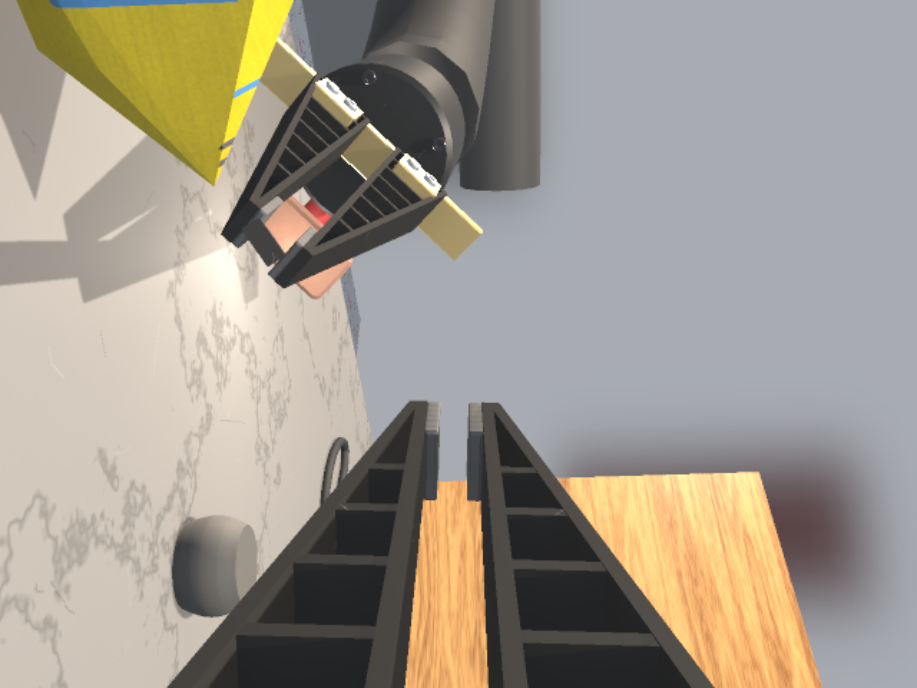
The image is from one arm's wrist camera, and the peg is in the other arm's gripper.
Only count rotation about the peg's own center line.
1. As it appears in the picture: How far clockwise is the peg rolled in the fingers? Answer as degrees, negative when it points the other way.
+14.1
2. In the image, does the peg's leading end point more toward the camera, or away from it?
toward
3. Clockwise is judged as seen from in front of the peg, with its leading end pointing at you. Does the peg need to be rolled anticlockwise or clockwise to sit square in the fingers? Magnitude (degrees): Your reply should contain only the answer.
anticlockwise, 14.1°
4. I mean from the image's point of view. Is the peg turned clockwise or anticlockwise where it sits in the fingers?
clockwise
